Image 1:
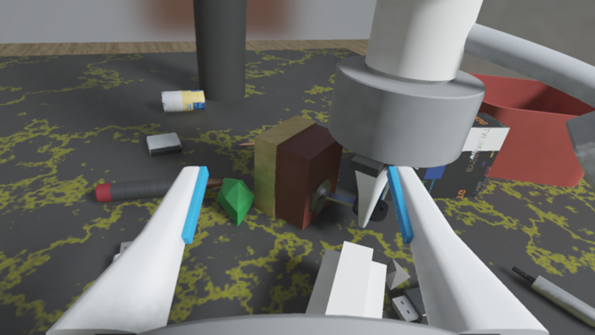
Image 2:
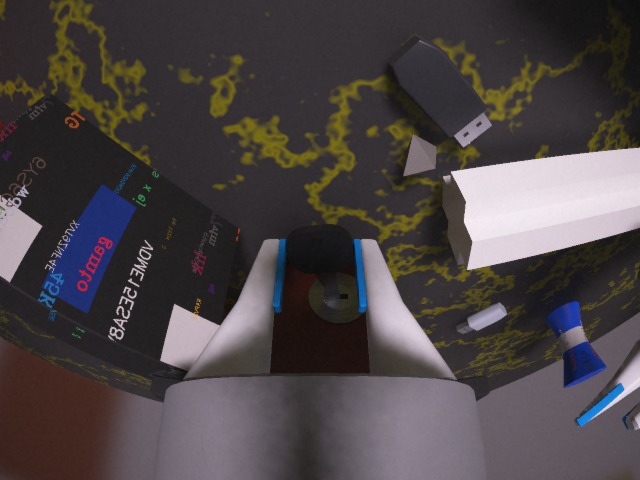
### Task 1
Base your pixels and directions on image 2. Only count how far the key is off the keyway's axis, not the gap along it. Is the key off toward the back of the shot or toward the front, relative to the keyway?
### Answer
Toward the front
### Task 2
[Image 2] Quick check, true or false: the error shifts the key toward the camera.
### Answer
True
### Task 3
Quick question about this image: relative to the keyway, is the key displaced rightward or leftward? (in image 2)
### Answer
It's displaced leftward.
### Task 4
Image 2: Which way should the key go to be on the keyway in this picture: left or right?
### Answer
right
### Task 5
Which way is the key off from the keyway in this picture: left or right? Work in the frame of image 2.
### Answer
left
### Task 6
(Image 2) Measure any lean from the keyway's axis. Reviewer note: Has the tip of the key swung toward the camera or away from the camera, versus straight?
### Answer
The tip has swung 1.8° away from the camera.
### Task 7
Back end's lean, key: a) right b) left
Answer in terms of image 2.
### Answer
b
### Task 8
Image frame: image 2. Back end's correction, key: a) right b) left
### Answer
a
